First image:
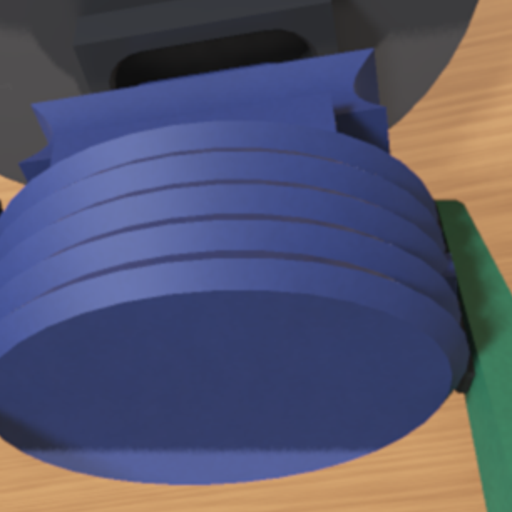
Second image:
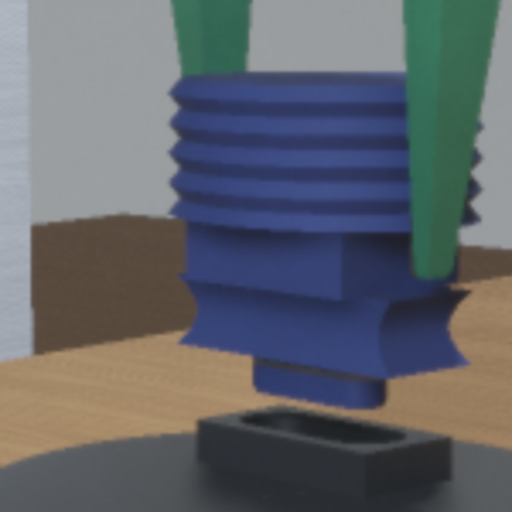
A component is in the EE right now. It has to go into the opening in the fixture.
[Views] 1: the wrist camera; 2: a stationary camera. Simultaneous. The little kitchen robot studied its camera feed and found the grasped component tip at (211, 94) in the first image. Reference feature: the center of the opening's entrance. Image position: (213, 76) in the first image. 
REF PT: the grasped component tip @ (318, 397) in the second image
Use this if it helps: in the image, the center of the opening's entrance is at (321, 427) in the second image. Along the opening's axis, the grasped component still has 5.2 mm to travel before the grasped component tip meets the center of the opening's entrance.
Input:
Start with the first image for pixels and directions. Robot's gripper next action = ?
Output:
It's lined up and straight, so guide it straight in.
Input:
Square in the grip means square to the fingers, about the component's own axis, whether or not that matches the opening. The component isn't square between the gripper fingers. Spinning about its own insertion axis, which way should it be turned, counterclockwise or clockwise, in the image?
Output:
clockwise
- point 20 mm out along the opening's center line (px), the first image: (213, 165)
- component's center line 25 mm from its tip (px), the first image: (211, 214)
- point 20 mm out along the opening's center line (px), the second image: (322, 310)
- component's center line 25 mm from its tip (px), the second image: (320, 250)
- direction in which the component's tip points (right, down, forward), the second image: [0.02, 0.98, 0.20]
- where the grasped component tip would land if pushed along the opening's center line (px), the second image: (318, 428)
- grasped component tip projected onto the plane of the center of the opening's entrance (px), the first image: (211, 73)
